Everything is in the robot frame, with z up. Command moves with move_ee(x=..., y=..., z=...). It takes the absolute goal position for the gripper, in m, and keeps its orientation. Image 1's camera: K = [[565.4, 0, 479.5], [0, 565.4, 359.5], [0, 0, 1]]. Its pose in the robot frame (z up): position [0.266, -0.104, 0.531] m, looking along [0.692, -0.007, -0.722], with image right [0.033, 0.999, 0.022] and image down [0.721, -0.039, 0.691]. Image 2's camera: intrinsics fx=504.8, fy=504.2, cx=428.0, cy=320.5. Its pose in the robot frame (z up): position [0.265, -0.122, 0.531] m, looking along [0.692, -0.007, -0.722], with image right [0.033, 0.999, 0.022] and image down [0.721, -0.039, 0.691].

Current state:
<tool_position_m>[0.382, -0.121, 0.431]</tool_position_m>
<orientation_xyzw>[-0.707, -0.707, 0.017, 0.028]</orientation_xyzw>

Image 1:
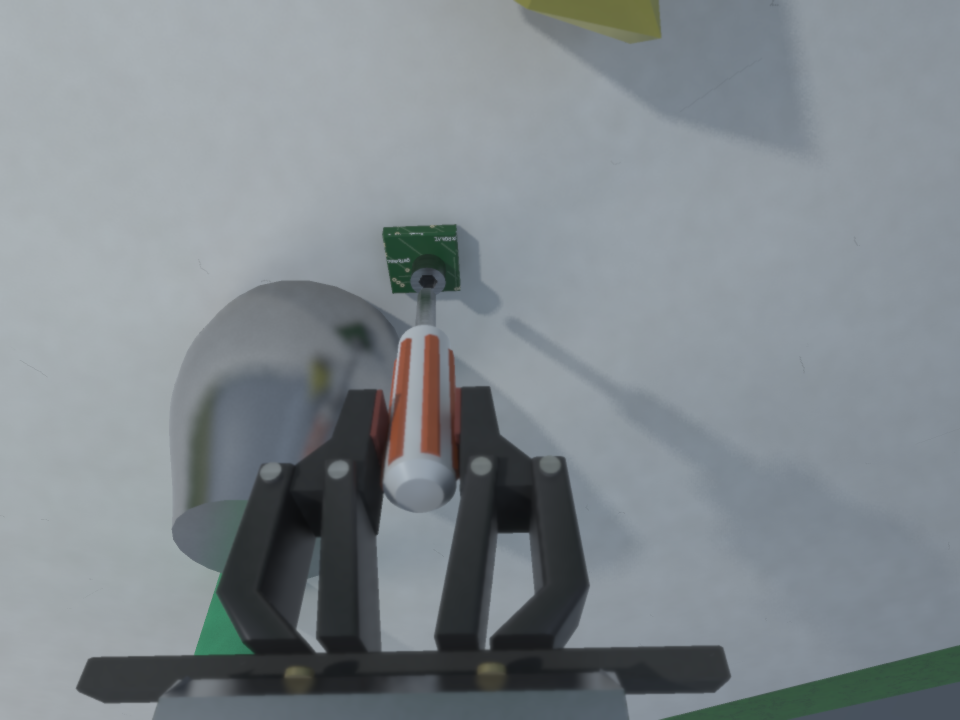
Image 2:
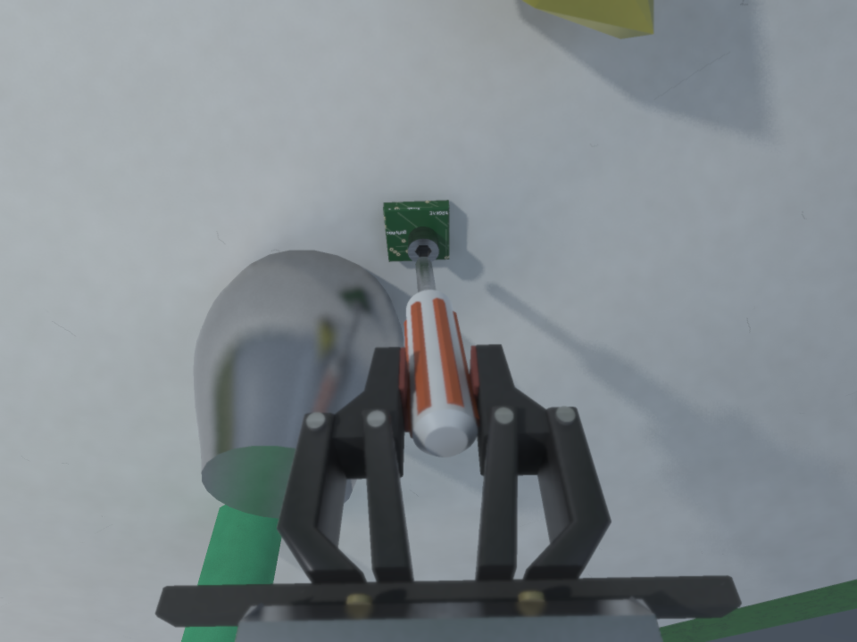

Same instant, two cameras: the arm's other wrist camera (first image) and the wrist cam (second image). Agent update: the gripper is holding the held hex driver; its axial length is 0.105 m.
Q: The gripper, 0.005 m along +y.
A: move_ee(x=0.382, y=-0.116, z=0.431)
